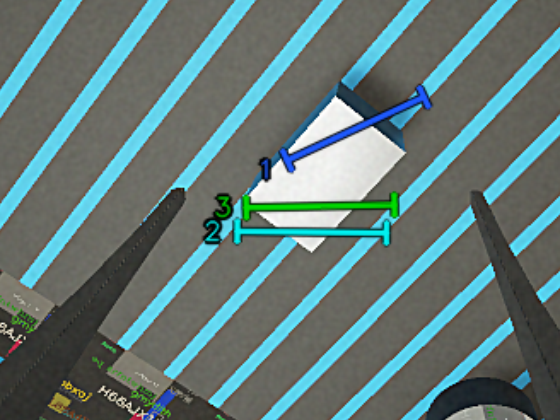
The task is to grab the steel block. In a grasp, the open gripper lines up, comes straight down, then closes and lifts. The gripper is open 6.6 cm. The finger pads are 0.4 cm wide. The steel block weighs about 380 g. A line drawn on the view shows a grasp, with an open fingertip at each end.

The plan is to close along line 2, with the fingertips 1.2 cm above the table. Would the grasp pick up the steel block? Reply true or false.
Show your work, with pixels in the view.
Open fingertips: [237, 231] and [386, 233]
Way in: clear.
The fingers overlap it by 1.1 cm from their tips.
They meet a corner or a slope.
That's too steep for friction to hold.
Answer: false
